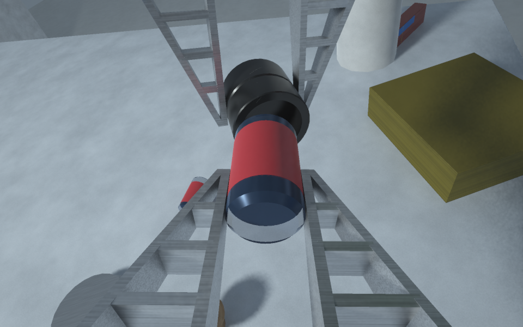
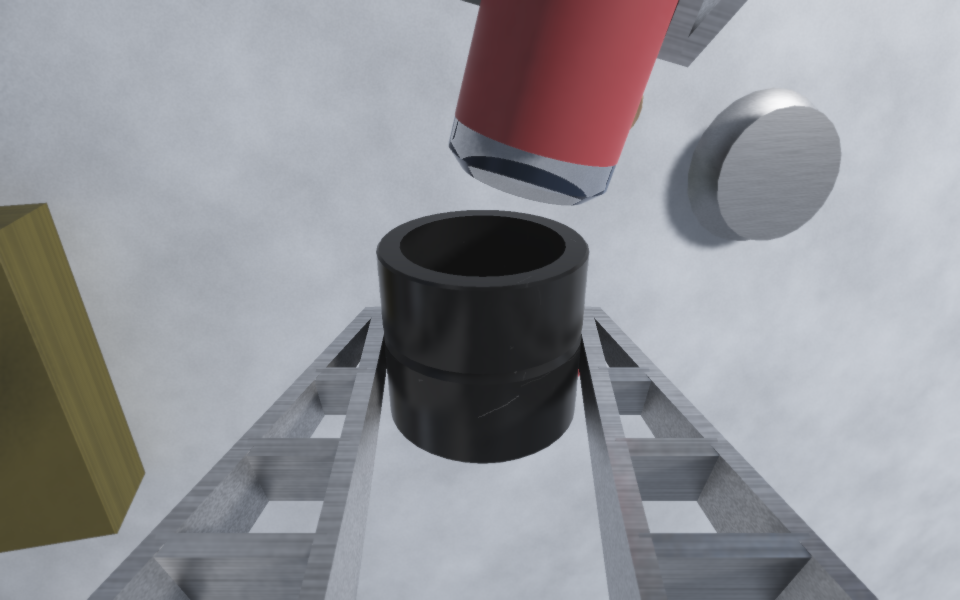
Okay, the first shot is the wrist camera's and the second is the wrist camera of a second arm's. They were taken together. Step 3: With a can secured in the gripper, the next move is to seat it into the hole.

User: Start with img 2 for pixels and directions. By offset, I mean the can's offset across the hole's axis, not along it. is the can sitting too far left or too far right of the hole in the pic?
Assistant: too far right

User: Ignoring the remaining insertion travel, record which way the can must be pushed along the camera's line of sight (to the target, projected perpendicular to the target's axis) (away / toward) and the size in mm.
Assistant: Away, 4.2 mm

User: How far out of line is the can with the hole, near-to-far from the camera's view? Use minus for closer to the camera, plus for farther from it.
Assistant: -4.2 mm

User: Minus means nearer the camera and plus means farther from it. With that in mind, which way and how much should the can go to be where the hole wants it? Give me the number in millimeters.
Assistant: +4.2 mm

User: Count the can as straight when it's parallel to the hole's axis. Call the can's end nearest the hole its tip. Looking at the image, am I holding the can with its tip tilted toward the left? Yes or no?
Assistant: Yes

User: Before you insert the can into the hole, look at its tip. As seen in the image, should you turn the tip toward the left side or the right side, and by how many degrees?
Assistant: The right side, 15 degrees

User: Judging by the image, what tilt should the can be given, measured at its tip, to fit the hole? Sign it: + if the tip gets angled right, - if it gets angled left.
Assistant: 15°
